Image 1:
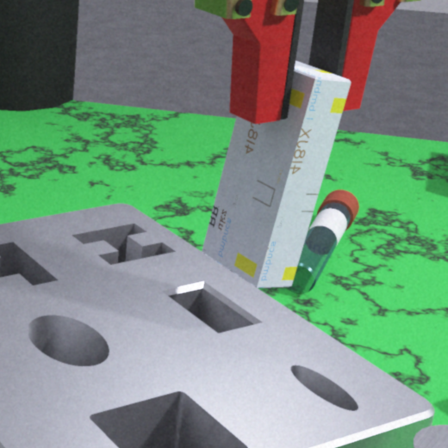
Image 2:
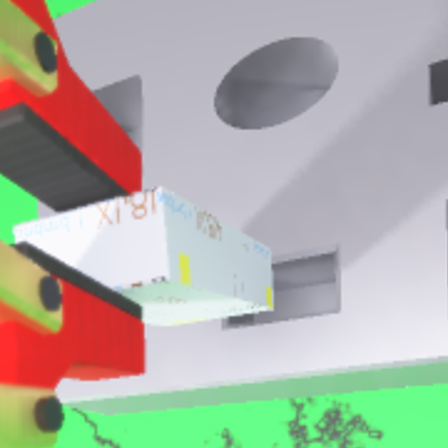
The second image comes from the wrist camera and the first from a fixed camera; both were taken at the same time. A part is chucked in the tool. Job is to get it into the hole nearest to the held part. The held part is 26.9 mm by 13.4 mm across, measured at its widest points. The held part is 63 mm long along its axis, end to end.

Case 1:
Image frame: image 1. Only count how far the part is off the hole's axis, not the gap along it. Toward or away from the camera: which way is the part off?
Toward the camera
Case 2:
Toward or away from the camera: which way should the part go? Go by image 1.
Away from the camera
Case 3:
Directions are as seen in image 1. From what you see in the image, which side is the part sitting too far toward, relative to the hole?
The right
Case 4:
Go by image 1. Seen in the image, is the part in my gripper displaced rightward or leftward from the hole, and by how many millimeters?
Rightward, 8.9 mm
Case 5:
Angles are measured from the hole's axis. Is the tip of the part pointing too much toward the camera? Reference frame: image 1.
Yes
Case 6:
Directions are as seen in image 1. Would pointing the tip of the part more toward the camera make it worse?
Yes
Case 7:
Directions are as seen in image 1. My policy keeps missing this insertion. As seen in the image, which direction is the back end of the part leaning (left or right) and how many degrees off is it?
Right, 7 degrees
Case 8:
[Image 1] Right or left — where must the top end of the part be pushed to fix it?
It must be pushed to the left.
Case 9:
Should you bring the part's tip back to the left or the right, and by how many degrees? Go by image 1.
The right, 7°
